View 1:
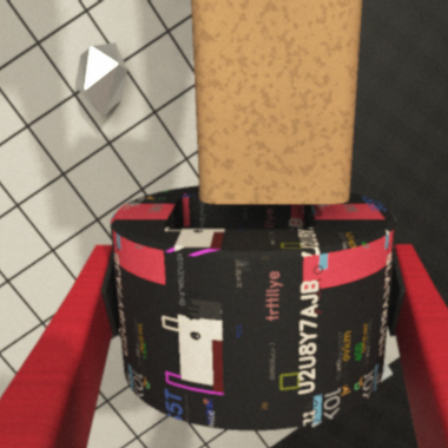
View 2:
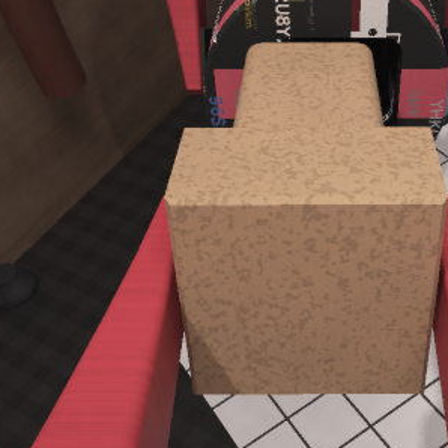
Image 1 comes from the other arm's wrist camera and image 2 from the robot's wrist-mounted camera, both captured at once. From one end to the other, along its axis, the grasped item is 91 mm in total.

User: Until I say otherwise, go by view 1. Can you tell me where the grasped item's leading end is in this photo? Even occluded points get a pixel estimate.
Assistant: (273, 183)
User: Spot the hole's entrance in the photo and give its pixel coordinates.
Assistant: (242, 210)
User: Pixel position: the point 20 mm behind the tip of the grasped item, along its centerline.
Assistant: (274, 100)
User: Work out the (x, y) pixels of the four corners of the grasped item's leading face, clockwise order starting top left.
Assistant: (209, 167), (334, 167), (351, 203), (197, 203)
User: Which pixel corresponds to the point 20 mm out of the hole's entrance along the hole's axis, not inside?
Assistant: (241, 131)
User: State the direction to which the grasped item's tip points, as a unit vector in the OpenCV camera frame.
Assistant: [0.00, 0.91, 0.41]
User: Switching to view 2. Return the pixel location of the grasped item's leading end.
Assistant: (309, 103)
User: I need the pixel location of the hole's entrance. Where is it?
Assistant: (337, 97)
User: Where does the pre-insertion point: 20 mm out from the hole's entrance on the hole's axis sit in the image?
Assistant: (338, 132)
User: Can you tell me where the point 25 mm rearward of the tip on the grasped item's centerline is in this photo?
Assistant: (309, 144)
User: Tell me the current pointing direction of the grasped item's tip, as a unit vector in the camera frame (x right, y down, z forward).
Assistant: [0.00, -0.62, 0.78]
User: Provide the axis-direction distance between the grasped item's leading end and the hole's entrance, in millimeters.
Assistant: 7.4 mm
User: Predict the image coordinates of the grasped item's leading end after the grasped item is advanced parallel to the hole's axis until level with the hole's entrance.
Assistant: (309, 90)
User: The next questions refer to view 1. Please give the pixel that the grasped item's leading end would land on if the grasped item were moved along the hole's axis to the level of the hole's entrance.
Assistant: (272, 212)
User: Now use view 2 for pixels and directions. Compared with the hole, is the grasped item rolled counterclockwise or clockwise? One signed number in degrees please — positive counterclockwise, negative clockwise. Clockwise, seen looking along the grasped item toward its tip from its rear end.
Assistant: 0
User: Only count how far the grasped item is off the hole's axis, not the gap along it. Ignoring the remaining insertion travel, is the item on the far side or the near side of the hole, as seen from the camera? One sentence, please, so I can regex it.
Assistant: It is on the near side.
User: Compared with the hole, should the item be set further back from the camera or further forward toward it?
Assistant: Further back
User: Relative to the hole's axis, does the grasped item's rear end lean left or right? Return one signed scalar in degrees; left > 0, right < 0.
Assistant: 0
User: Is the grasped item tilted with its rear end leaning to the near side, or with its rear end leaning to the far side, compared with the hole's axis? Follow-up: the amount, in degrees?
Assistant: Near side, 3°
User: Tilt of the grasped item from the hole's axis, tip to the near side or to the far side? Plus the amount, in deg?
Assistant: Far side, 3°
